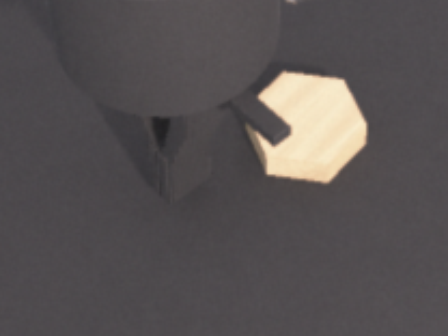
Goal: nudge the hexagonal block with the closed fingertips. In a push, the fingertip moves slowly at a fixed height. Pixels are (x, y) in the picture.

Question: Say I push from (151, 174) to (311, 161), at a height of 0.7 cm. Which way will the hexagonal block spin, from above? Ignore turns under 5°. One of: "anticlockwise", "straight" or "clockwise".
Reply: anticlockwise
